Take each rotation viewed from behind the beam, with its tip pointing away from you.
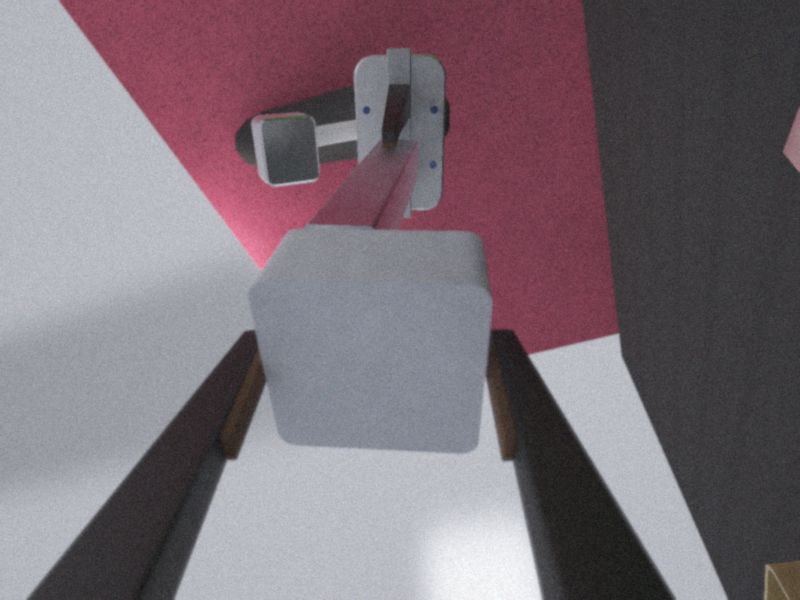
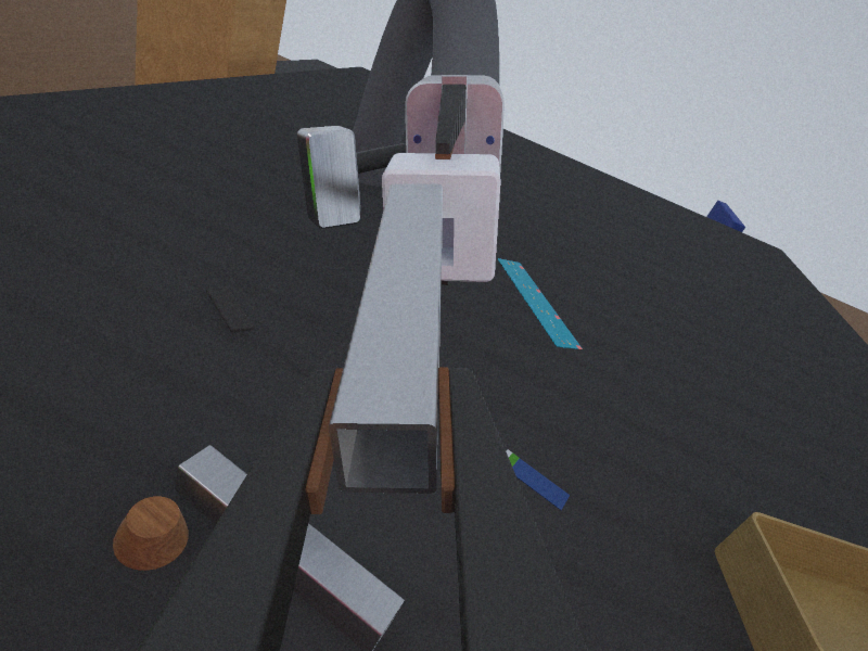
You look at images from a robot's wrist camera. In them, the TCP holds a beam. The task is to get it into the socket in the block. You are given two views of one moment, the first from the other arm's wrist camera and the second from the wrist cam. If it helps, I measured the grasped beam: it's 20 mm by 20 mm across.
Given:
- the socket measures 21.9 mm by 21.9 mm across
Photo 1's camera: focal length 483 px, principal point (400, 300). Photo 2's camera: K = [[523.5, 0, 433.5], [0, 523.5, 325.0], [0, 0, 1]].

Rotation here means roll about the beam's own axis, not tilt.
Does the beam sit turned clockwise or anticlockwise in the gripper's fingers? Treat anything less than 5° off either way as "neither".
neither
